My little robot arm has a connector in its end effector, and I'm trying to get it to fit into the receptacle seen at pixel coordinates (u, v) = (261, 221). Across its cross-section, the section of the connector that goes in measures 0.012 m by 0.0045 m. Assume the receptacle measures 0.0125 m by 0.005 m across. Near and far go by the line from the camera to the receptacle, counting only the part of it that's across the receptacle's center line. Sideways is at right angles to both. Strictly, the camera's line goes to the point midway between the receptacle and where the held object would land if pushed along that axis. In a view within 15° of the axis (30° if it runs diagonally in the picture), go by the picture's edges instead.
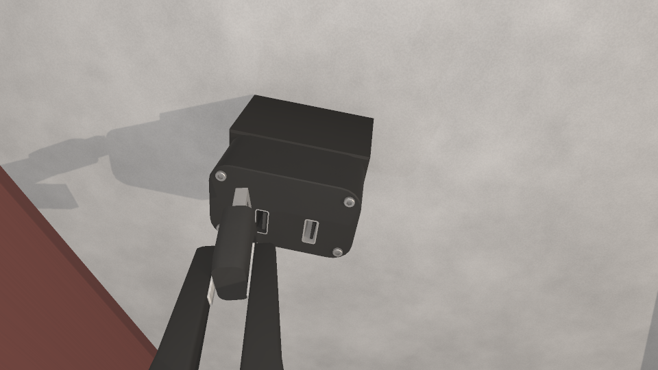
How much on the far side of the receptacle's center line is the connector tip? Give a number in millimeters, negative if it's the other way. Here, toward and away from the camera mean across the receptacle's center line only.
-20.7
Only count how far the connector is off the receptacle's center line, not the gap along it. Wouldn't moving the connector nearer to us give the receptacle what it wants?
No
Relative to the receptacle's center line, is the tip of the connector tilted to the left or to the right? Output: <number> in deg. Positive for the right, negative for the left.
-12
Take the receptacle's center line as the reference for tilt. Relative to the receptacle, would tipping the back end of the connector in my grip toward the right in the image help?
No
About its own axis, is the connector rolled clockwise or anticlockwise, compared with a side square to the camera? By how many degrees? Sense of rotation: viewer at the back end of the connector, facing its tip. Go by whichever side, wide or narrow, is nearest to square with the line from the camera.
Anticlockwise, 15°
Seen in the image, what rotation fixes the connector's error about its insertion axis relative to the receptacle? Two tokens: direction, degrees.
clockwise 9
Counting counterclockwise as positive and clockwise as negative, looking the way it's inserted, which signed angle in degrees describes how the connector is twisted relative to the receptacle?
9°
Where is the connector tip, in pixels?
[244, 199]
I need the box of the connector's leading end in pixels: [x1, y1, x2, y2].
[235, 187, 252, 212]
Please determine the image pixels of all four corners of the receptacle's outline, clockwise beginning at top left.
[256, 209], [268, 212], [266, 233], [255, 231]
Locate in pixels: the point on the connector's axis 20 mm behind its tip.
[237, 239]
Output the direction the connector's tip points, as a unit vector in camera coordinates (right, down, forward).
[-0.06, -0.63, 0.77]
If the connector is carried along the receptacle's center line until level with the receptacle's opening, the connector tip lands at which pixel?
[255, 177]
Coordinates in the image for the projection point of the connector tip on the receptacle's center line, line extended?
[251, 245]
